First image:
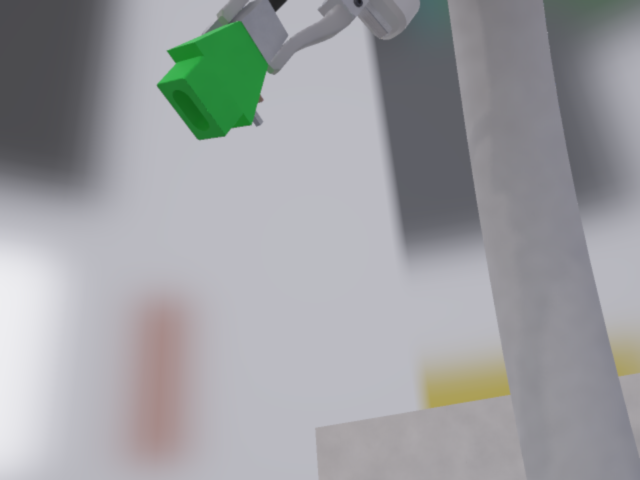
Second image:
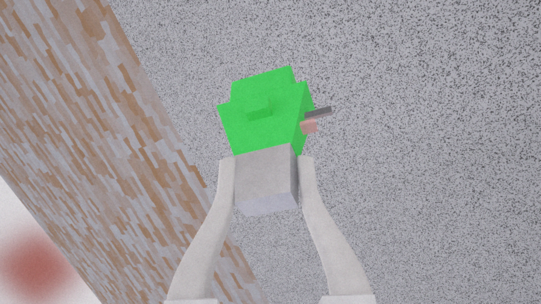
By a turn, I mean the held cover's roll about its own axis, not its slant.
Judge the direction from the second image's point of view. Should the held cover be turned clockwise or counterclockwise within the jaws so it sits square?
clockwise

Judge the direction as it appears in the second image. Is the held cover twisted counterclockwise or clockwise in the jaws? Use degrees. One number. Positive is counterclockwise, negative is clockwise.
18.4

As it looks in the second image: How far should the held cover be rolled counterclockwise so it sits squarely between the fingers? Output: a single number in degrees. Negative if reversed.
-18.4

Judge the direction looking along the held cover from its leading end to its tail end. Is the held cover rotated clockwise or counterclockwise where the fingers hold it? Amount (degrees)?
18.4 degrees clockwise
